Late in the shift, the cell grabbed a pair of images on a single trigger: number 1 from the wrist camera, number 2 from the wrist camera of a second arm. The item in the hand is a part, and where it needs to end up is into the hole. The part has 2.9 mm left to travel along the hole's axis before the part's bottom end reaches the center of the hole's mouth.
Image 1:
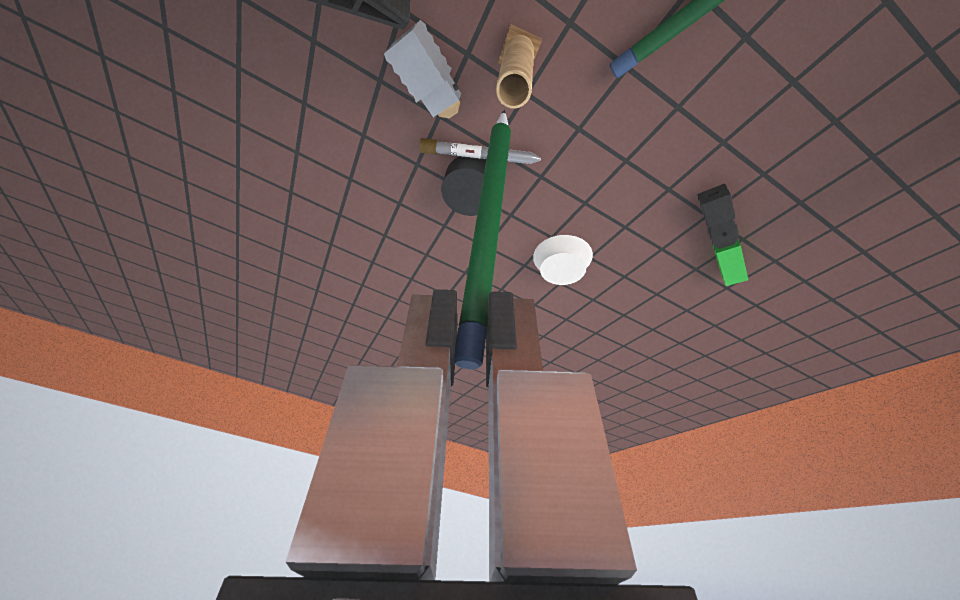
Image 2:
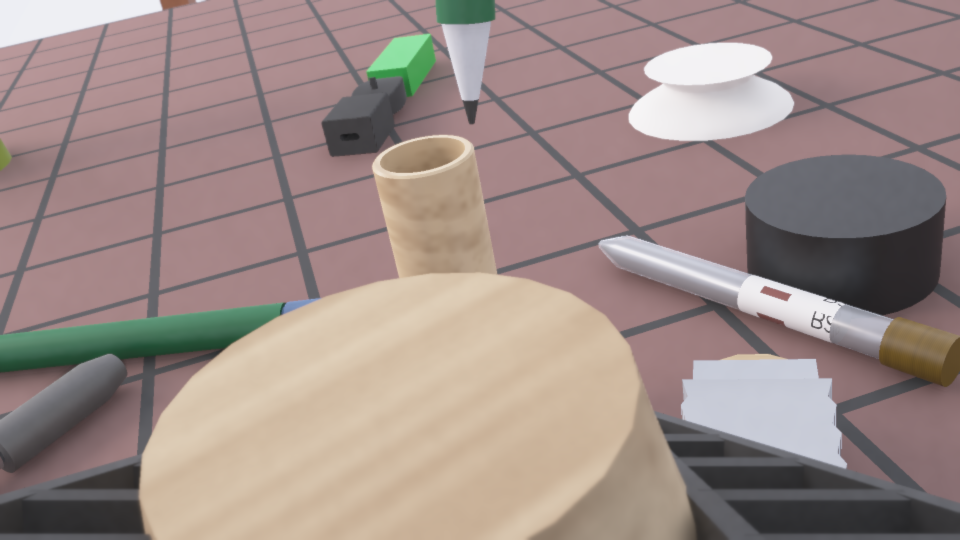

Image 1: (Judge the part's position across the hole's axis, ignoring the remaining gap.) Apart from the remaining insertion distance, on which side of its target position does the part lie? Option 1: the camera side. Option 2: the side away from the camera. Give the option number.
2

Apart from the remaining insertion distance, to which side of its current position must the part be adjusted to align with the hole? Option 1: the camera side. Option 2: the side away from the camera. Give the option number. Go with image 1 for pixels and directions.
1

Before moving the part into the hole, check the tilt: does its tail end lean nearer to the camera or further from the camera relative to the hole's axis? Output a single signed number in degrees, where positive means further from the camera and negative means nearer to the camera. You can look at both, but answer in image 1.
9
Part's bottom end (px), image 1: (504, 110)
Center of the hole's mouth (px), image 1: (513, 90)
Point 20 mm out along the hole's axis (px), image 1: (511, 107)
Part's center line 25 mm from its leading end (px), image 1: (499, 141)
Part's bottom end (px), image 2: (471, 123)
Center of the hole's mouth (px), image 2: (422, 154)
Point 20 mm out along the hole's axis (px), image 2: (397, 40)
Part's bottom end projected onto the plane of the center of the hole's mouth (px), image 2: (474, 139)
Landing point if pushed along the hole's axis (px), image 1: (504, 108)

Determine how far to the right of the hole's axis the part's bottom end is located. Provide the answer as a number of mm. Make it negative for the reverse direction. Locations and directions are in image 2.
9.4

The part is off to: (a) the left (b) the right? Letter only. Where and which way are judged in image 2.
b
